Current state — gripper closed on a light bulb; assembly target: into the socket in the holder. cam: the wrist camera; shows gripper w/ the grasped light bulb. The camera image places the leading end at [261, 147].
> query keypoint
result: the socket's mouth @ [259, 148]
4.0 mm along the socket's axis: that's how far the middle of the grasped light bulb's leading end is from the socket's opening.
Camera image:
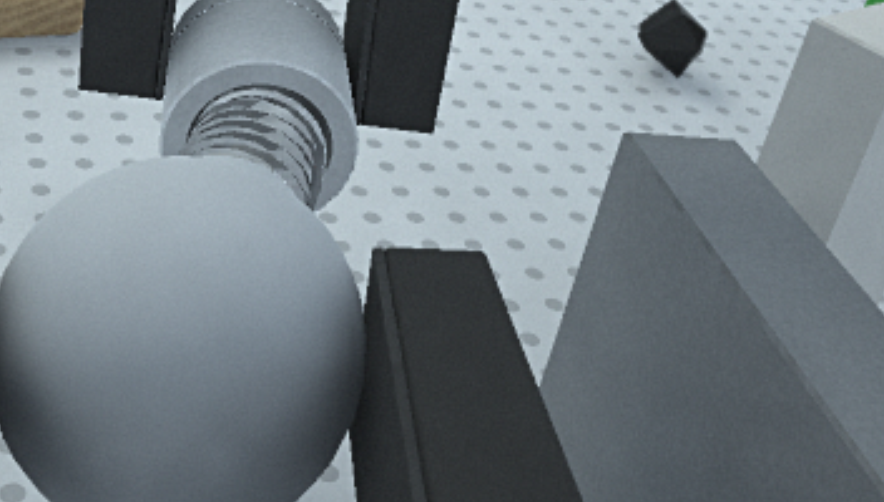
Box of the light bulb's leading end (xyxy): [199, 90, 323, 201]
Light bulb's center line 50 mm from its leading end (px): [142, 433]
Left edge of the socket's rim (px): [185, 150]
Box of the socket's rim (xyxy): [185, 84, 332, 209]
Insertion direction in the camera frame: [-0.04, -0.44, 0.90]
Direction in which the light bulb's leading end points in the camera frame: [0.18, -0.39, 0.90]
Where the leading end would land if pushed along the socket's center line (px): [260, 129]
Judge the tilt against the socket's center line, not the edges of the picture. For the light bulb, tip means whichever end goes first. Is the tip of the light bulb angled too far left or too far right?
Too far right
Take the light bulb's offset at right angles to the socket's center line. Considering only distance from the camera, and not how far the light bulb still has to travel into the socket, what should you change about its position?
Move it farther from the camera
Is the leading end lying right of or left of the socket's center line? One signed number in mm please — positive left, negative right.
-0.2
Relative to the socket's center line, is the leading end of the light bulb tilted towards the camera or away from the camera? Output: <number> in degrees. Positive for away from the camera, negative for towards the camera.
2.6
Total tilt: 12.9°
